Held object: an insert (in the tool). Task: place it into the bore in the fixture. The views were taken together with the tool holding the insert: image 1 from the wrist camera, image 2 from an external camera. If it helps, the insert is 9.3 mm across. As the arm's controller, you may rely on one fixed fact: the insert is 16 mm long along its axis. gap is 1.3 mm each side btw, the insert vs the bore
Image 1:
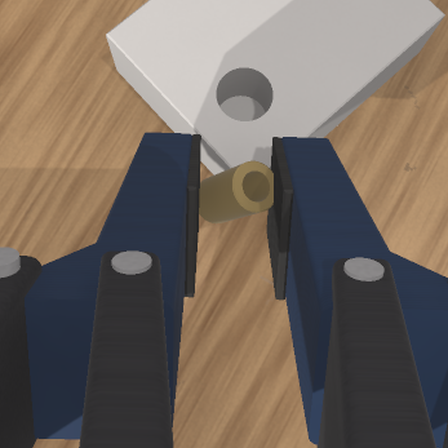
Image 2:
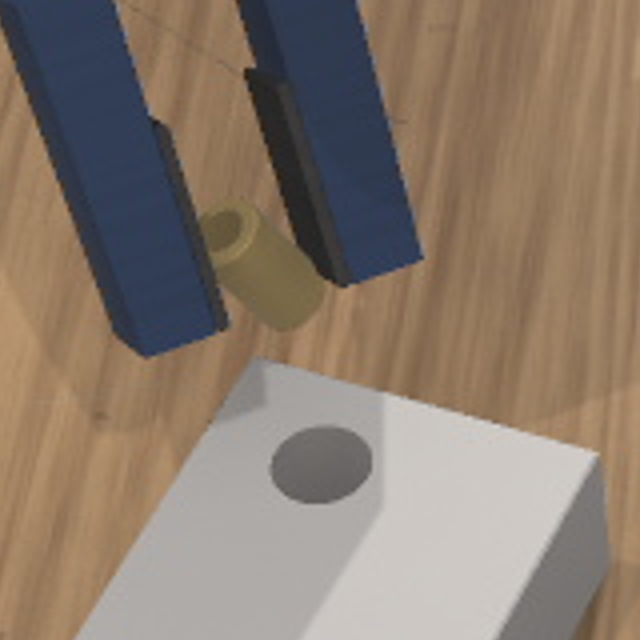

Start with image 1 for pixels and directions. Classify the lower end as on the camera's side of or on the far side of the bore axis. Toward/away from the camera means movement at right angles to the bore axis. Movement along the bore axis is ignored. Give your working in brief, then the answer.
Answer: Image 1: lower end at (215, 200), bore at (244, 94)
Image 2: lower end at (293, 297), bore at (321, 464)
Let g be the gap along the axis, d the offset away from image 1's camera, and s the offset to the right in image 1
s ≈ -3.5 mm
In image 1 it looks -21.2 mm out along the axis: 0.35 g + 0.93 d + 0.03 s = -21.2
In image 2 it looks 20.2 mm out along the axis: 0.66 g - 0.75 d - 0.12 s = 20.2
Solving: g = 2.9 mm, d = -23.8 mm
Answer: Camera's side
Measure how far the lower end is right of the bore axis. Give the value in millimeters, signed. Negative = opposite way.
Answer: -3.5
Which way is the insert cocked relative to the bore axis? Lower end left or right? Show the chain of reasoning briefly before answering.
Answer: Lower end at (215, 200)
10 mm back along its center line: (239, 192)
If it were straight, that would be at (216, 188)
The difference has a component of 23.6 px right
At about 5.45 px/mm, that's 23.6 / 5.45 = 4.3 mm
Its back end leans asin(4.3 / 10) = 25° that way, so its lower end points left
Answer: Left
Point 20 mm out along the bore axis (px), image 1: (250, 55)
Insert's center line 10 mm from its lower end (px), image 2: (249, 256)
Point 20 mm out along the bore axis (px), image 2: (303, 350)
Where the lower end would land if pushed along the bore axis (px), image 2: (295, 315)
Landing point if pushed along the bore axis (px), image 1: (215, 203)
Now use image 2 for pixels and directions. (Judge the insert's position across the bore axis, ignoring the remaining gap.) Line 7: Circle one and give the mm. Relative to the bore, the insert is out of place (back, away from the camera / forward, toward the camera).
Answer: Back, away from the camera, 24.0 mm
